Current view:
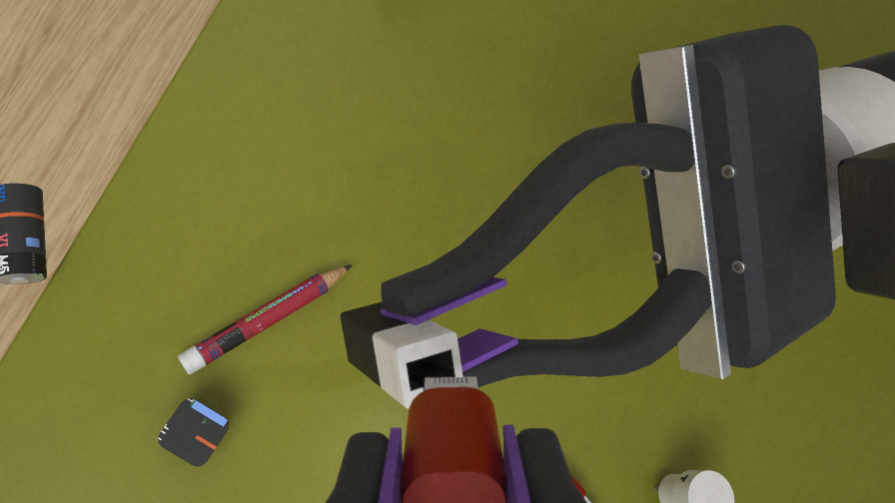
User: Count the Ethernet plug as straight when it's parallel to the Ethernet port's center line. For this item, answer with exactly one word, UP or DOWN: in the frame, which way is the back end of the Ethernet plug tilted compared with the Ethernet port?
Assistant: DOWN

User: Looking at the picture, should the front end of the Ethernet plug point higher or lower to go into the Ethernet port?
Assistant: lower

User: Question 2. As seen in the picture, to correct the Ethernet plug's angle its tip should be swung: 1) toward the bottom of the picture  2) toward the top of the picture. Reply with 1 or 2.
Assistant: 1

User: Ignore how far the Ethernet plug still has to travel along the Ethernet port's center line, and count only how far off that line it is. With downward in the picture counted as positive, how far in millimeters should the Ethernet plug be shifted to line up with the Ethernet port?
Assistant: -1 mm

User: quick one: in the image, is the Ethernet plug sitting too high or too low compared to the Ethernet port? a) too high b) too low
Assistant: b

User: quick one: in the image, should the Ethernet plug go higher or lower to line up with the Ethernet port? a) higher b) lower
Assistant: a

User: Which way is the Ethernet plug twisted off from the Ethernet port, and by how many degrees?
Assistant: Clockwise, 7°

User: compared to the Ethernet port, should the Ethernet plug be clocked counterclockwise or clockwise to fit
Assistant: counterclockwise

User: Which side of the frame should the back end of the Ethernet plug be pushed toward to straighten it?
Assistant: Right

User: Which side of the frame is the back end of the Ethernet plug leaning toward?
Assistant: Left

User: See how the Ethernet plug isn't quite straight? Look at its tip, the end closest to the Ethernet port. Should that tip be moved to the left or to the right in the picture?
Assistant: Left

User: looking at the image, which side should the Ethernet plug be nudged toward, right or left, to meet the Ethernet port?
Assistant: right
